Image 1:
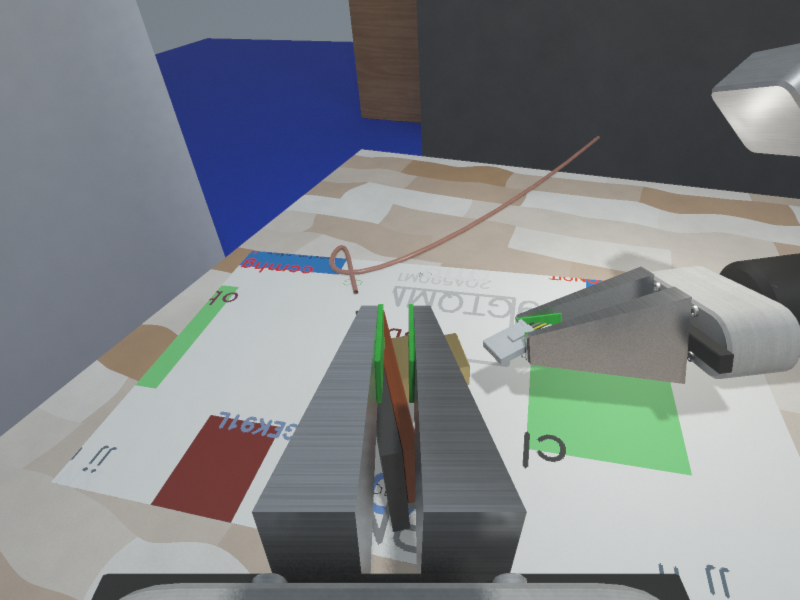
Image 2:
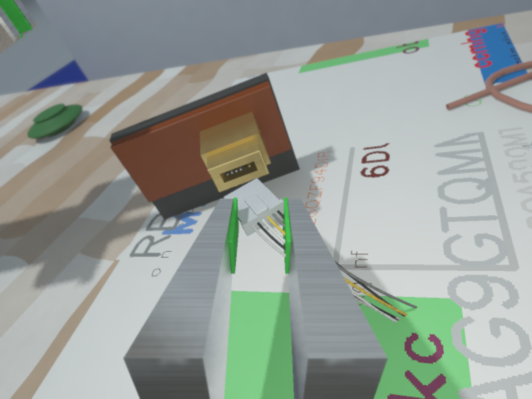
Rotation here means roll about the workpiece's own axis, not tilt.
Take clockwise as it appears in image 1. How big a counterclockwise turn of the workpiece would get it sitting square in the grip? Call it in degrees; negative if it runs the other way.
22
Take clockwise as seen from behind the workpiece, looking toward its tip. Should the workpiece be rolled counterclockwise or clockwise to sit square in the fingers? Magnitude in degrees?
Clockwise, 22°
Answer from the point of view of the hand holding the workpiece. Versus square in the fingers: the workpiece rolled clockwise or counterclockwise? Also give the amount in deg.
Counterclockwise, 22°
